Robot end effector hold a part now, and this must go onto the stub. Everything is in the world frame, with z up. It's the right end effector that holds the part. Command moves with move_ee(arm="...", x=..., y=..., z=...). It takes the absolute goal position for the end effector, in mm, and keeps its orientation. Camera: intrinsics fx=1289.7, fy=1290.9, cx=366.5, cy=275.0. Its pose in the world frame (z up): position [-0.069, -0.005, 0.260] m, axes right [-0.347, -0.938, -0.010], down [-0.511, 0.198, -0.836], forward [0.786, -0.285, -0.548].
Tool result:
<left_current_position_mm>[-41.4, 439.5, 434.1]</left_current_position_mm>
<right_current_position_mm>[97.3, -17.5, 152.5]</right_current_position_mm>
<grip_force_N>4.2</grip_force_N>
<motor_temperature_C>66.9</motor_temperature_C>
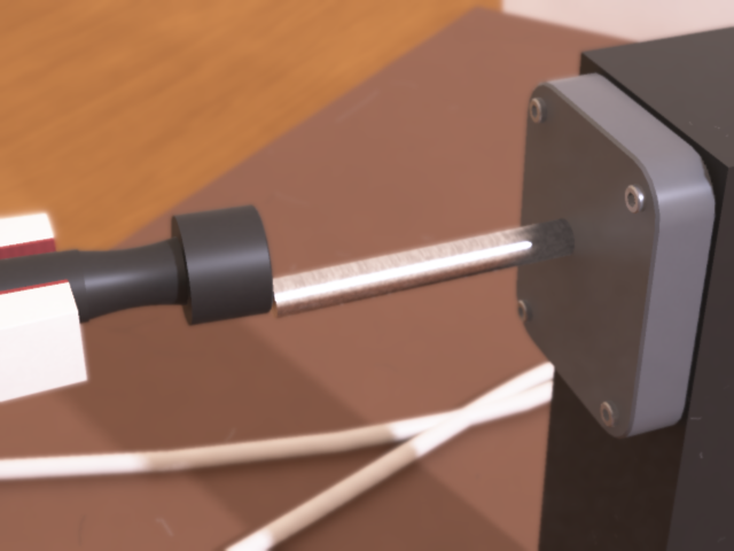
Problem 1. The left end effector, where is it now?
[-41.4, 439.5, 434.1]
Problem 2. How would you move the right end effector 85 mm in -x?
move_ee(arm="right", x=12.3, y=-17.5, z=152.5)
